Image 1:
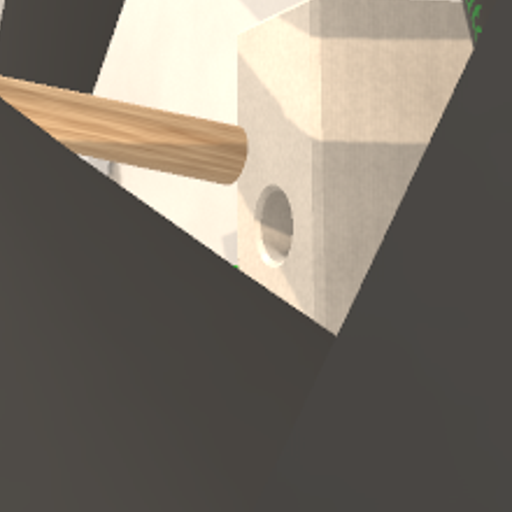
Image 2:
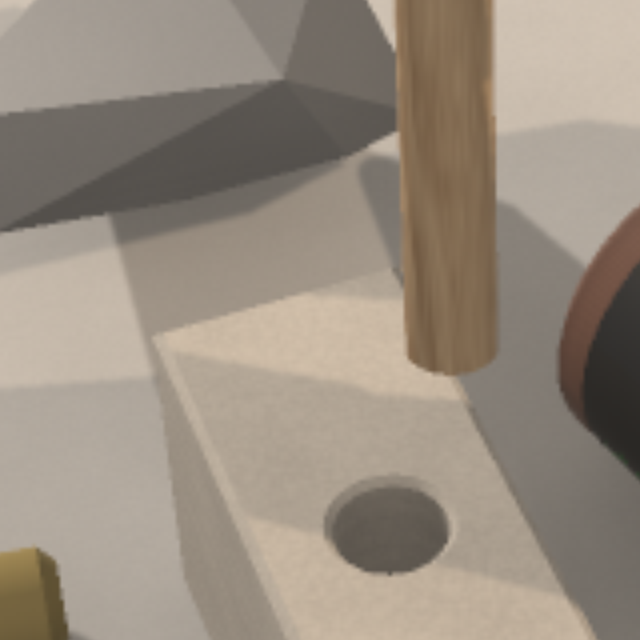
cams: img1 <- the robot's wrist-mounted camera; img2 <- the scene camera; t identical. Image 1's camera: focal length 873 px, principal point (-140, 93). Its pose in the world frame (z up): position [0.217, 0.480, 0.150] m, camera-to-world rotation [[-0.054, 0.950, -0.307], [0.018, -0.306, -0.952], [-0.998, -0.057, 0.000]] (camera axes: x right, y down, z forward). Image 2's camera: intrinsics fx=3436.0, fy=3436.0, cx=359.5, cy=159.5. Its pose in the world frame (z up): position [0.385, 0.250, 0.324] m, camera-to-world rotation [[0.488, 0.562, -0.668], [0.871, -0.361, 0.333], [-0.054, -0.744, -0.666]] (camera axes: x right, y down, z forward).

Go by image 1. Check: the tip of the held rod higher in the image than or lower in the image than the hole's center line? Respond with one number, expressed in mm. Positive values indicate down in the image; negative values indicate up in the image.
-10.1
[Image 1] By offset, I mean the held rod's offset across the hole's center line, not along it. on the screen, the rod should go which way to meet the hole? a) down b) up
a
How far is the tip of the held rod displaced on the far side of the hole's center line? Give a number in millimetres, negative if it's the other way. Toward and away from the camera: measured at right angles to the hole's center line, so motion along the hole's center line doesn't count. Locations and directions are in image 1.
-9.6
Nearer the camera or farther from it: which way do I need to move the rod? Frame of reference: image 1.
Farther from it.
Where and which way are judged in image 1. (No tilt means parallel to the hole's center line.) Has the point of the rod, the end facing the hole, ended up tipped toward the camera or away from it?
Away from it
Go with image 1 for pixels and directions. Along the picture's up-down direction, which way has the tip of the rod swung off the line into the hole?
Downward
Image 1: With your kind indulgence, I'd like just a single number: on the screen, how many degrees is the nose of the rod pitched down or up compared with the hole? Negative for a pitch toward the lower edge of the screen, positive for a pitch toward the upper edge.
-8°
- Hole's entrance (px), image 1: (272, 225)
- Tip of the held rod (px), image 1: (231, 155)
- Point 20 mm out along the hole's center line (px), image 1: (142, 218)
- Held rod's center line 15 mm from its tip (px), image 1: (131, 134)
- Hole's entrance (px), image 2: (390, 524)
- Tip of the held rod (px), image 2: (451, 347)
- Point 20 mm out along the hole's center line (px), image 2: (379, 373)
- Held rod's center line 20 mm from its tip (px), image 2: (447, 169)
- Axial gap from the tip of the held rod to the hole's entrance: 10.6 mm
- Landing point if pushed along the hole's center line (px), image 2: (455, 425)
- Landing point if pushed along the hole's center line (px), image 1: (305, 159)
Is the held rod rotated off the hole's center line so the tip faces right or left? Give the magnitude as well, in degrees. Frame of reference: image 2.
1 degree left
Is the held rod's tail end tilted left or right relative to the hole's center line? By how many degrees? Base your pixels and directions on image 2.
1 degree right
